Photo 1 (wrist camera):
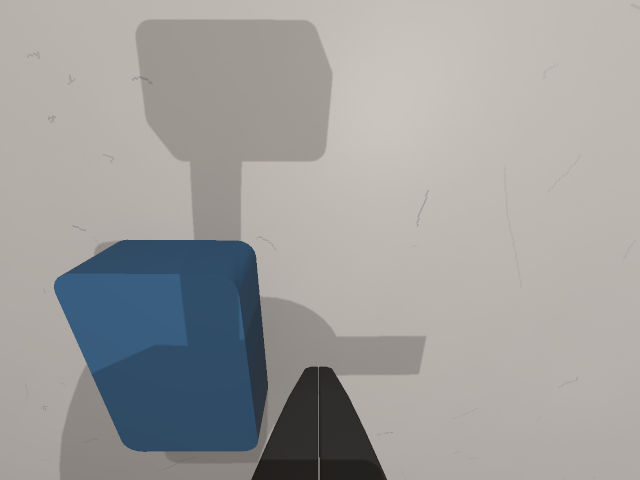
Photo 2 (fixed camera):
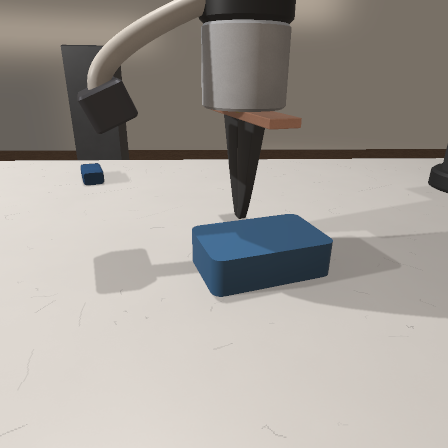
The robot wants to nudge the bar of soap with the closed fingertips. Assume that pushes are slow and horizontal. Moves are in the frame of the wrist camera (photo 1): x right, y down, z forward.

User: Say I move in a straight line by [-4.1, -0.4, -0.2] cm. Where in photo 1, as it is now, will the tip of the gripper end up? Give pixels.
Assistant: [212, 363]

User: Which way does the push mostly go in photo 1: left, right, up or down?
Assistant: left

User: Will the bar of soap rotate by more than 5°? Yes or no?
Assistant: No

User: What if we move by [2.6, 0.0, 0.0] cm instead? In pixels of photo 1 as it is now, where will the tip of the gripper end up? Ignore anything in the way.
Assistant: [383, 371]

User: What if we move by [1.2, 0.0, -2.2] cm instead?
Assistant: [356, 404]

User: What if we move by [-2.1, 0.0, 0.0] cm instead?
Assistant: [264, 371]
